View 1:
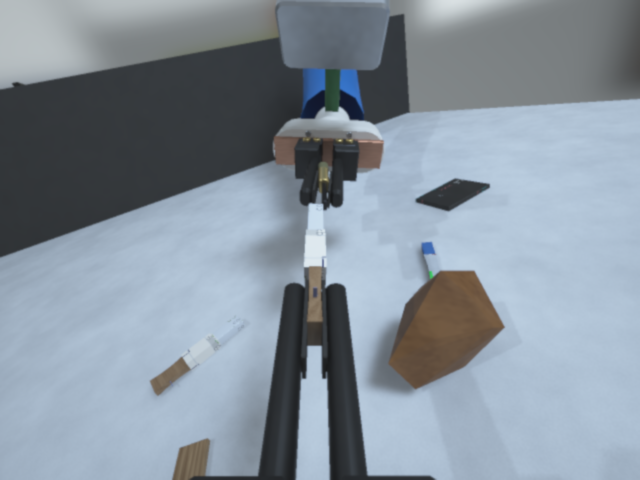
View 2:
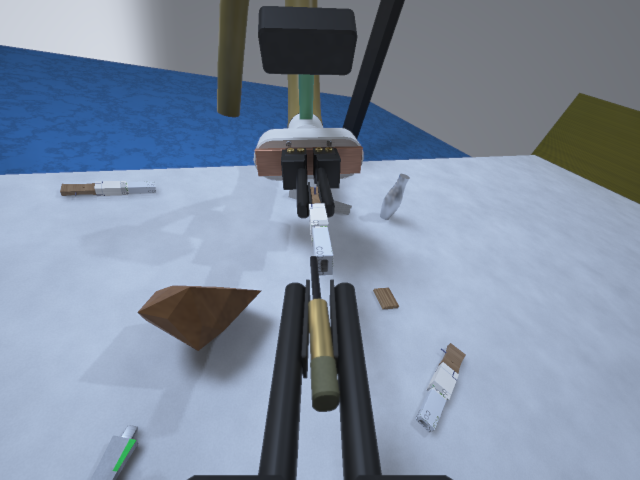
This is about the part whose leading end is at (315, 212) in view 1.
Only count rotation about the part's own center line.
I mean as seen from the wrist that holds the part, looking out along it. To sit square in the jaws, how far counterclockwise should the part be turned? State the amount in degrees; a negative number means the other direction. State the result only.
0
